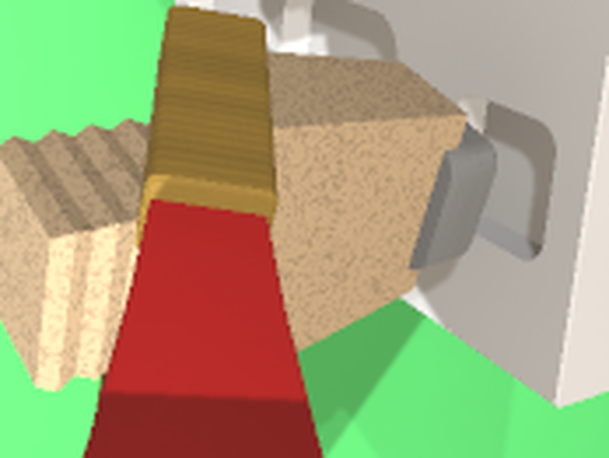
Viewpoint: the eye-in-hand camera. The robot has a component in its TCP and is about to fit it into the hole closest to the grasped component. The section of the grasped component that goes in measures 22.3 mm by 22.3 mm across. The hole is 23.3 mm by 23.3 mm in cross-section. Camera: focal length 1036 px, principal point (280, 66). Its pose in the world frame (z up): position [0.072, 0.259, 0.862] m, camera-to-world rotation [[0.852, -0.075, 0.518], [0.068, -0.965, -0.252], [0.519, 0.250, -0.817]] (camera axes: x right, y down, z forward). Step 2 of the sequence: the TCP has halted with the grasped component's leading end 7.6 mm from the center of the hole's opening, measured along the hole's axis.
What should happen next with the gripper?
Tilt the component's rear end 2.6 degrees up in the image, pivoting on its tip. Twist it 14.9 degrees counterclockwise, as seen from its rear end. Shift the component 2 mm down in the image and 5 mm closer to the camera. Then slide it straight in.

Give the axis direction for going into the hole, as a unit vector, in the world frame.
[1.00, 0.00, 0.00]

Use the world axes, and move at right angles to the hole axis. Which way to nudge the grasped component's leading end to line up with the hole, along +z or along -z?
+z

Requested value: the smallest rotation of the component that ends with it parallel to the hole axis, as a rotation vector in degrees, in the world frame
[0, -2, -2]

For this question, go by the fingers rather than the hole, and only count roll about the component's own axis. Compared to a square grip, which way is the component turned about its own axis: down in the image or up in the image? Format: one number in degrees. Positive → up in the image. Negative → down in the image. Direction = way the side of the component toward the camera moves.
0.0
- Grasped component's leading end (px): (440, 170)
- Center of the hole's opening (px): (497, 175)
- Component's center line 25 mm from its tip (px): (316, 198)
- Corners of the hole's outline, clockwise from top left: (458, 87), (559, 128), (539, 270), (443, 215)
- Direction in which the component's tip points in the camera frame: [0.83, -0.11, 0.54]
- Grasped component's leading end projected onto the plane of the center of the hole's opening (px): (476, 164)
